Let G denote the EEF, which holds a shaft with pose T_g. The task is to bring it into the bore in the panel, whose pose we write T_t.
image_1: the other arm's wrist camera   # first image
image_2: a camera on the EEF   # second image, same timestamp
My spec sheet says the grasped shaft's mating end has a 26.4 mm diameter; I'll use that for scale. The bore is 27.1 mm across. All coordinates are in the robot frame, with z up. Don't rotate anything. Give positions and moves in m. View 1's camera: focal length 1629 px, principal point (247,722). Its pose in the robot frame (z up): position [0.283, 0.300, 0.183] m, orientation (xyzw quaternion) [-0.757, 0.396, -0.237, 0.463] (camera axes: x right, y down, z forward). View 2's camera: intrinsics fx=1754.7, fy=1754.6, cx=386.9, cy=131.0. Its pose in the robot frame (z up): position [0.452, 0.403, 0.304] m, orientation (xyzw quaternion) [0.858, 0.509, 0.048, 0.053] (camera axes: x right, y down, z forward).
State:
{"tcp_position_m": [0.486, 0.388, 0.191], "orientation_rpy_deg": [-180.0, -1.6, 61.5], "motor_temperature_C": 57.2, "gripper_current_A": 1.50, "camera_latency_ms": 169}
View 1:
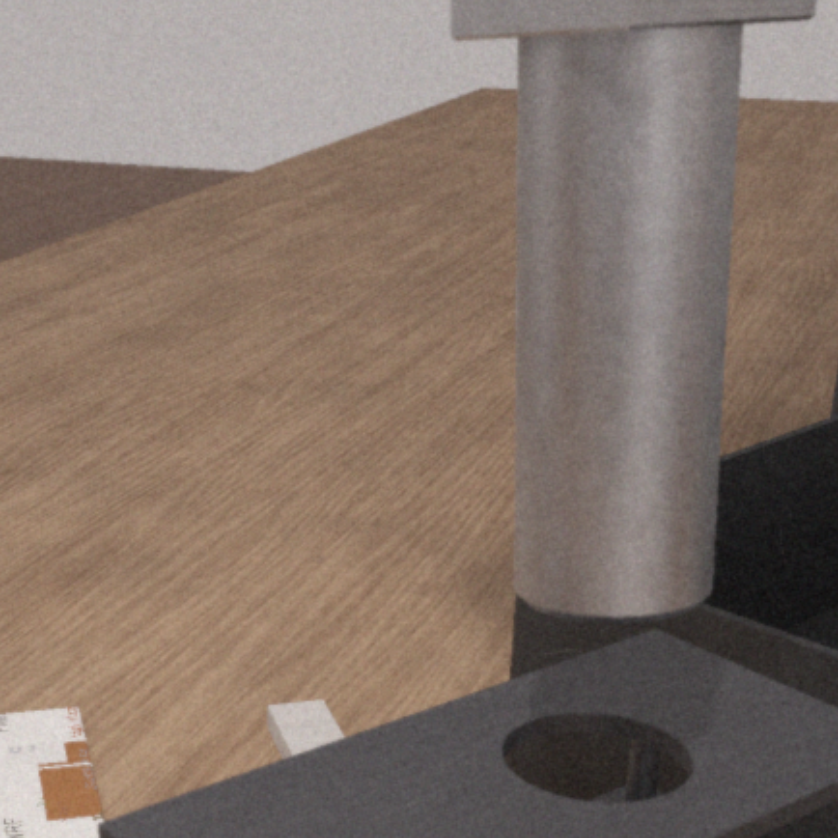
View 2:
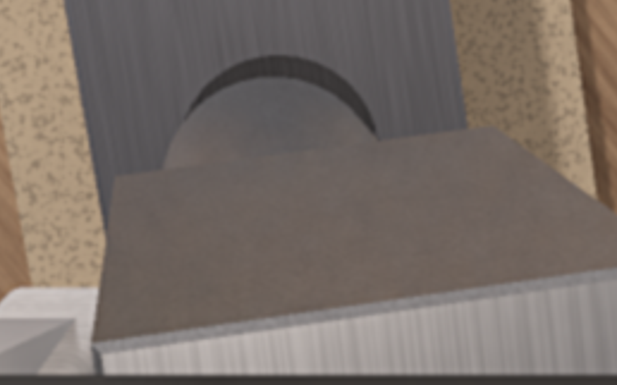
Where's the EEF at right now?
[0.486, 0.388, 0.191]

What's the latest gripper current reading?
1.50 A

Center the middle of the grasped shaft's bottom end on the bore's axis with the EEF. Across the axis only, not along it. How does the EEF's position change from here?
[0.000, 0.000, 0.000]
